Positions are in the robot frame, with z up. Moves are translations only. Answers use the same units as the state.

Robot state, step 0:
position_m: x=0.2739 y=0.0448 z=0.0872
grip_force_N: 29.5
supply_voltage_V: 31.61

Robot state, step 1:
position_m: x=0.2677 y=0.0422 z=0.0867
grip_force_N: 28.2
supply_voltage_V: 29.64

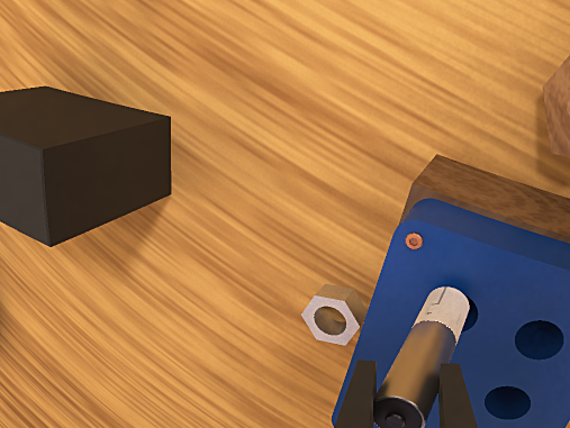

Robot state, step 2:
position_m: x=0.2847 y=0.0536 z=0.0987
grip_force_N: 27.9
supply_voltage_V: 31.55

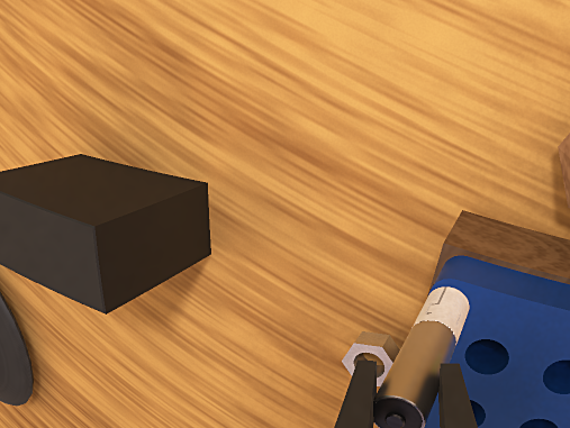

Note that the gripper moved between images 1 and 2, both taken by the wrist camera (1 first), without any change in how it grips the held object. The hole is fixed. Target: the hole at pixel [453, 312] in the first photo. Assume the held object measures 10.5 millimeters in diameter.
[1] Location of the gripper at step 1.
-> x=0.2677 y=0.0422 z=0.0867
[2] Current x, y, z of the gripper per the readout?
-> x=0.2847 y=0.0536 z=0.0987
